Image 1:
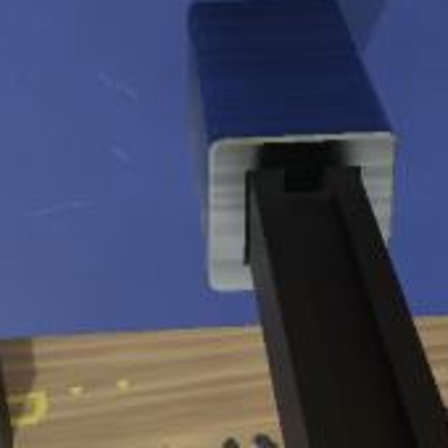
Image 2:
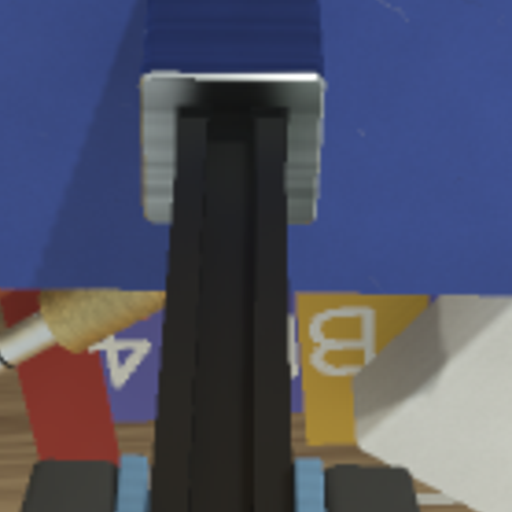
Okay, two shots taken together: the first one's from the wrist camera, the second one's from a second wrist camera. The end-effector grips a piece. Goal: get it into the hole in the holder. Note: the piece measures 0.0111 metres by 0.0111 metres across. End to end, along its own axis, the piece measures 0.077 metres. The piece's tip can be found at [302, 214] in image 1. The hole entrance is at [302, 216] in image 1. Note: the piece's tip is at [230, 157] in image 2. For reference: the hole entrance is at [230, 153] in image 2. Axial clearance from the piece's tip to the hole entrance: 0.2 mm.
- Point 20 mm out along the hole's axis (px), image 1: [343, 372]
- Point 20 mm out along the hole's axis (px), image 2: [228, 269]
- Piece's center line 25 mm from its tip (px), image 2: [226, 304]
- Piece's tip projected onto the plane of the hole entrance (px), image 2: [230, 156]
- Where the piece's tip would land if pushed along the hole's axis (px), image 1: [301, 213]

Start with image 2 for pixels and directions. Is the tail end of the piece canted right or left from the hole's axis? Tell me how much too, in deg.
Left, 0.3°

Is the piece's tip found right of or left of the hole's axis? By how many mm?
0.0 mm

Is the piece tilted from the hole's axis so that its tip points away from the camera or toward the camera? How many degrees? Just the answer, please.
Away, 0.5°
